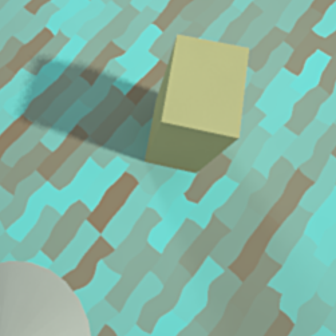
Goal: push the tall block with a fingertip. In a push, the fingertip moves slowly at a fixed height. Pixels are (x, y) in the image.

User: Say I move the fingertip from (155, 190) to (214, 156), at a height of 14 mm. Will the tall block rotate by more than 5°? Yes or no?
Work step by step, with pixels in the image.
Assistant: In the image, it goes mostly right.
The center of mass is at (188, 114). Projected to the push's height, it's at (179, 127).
The push's line passes below the center of mass.
Pushing right, below the center of mass, turns it counterclockwise.
Answer: Yes
